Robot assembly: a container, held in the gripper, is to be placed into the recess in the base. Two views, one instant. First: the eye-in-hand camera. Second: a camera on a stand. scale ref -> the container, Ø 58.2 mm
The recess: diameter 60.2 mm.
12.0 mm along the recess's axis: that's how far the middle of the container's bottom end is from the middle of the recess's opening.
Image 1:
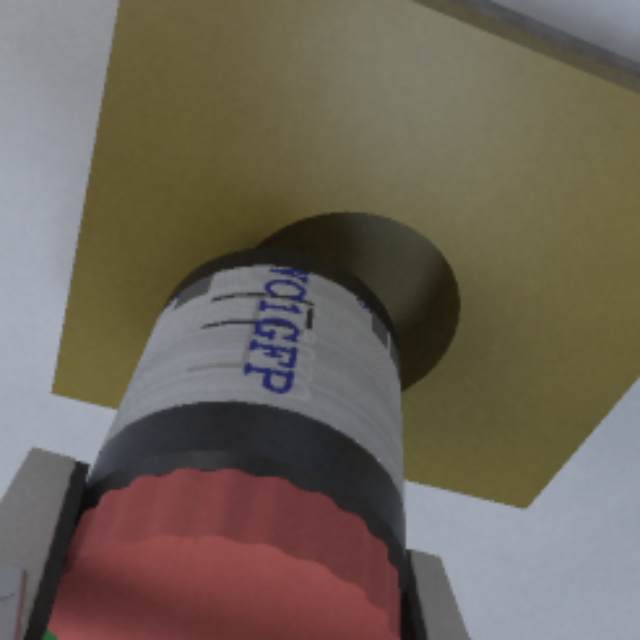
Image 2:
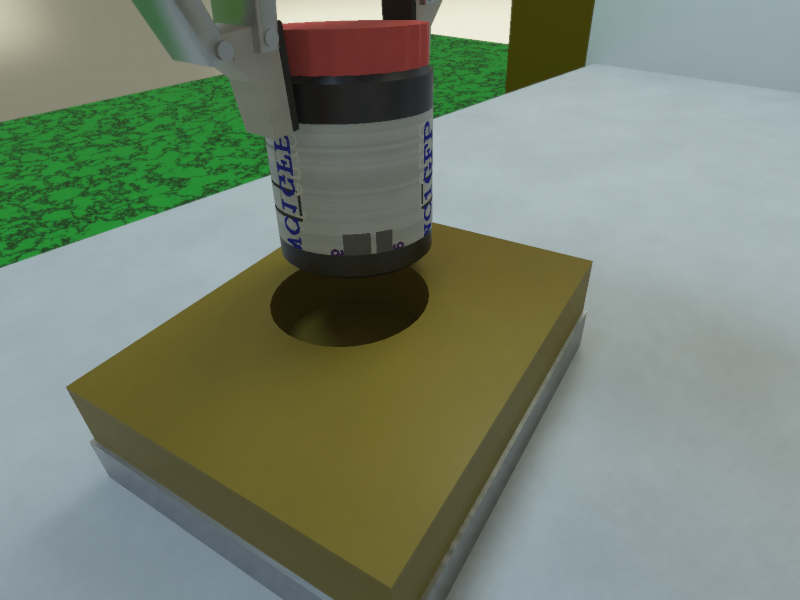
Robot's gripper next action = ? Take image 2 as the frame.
Swing the container's back end 5.5° toward the camera, pivoting on its leading end. Move the container 4.9 mm left and 15.6 mm toward the camera. Then guide it straight in.
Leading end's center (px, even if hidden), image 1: (277, 350)
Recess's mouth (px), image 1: (342, 320)
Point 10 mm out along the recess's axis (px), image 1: (344, 342)
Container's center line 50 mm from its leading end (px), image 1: (247, 509)
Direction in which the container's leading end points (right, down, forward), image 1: [0.09, -0.62, 0.78]
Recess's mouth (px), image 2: (349, 295)
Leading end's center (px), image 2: (357, 246)
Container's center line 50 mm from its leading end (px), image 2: (348, 114)
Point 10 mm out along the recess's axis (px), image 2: (347, 273)
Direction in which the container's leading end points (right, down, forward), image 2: [0.02, 0.87, 0.50]
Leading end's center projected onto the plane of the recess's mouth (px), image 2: (360, 272)
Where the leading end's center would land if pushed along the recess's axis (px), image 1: (278, 322)
